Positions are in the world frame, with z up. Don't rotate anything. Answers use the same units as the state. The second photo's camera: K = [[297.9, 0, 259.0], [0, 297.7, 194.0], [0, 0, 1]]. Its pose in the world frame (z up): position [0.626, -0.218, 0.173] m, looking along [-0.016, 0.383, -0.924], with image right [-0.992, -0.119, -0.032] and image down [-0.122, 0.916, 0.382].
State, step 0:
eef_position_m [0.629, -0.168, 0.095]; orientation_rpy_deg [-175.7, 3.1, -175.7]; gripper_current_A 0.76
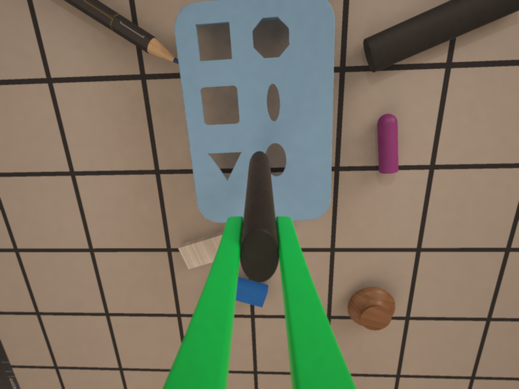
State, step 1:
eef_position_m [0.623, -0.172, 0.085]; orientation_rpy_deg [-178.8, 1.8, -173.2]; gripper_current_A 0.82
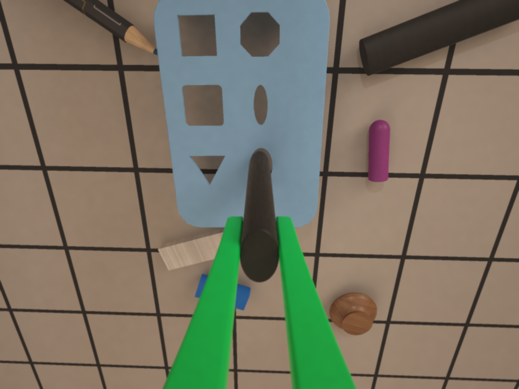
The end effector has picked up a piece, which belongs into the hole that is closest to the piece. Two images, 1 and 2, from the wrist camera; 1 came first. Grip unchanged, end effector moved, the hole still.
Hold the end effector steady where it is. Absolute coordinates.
[0.623, -0.172, 0.085]
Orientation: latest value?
[-178.8, 1.8, -173.2]
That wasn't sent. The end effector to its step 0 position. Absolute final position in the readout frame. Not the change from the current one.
[0.629, -0.168, 0.095]
